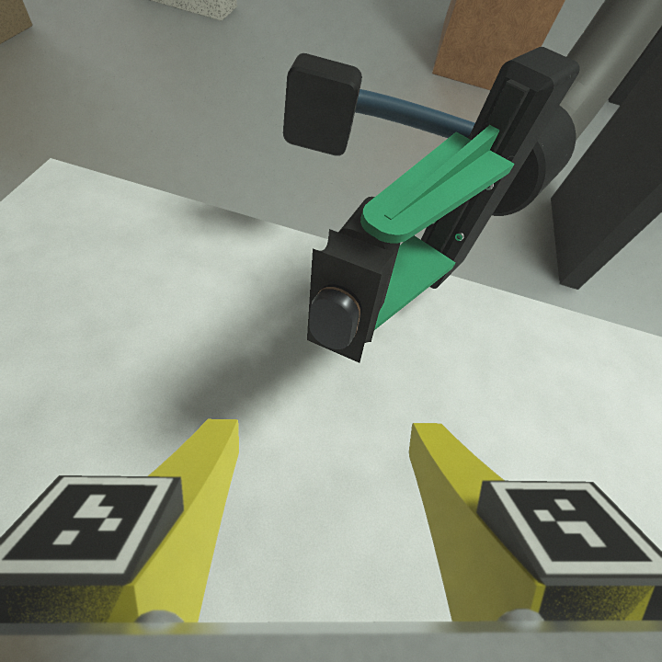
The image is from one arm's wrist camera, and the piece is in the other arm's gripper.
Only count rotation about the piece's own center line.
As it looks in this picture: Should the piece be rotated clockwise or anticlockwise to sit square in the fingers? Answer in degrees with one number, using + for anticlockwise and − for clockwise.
-6.3

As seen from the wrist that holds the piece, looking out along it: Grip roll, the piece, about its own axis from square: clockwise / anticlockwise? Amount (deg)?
Clockwise, 6.3°

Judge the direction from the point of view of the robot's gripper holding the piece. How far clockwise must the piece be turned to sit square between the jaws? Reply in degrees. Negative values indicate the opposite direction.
-6.3

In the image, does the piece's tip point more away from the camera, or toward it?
Toward
